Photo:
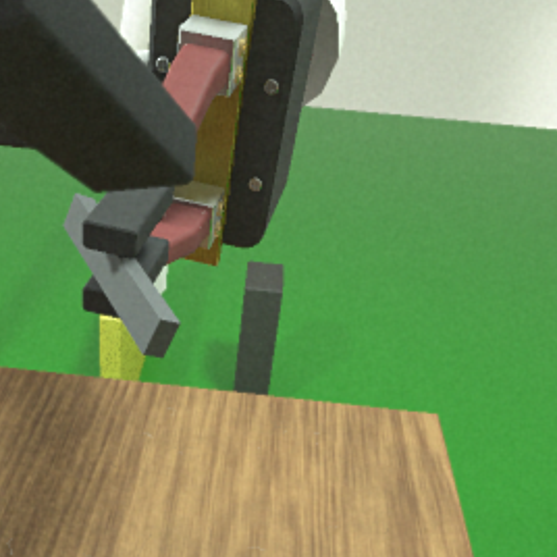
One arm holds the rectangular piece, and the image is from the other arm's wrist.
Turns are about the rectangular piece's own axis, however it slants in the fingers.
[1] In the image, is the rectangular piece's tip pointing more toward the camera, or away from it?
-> toward
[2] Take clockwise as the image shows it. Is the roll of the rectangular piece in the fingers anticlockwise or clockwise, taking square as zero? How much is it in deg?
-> 21.4° clockwise
